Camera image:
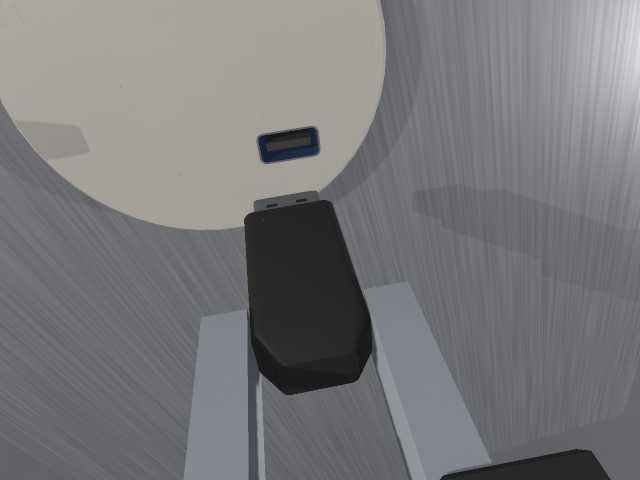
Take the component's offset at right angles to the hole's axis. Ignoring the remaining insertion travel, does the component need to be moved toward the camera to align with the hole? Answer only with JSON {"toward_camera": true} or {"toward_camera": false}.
{"toward_camera": true}
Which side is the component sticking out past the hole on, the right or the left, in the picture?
left
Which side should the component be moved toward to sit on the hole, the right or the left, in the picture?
right
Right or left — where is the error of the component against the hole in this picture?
Left
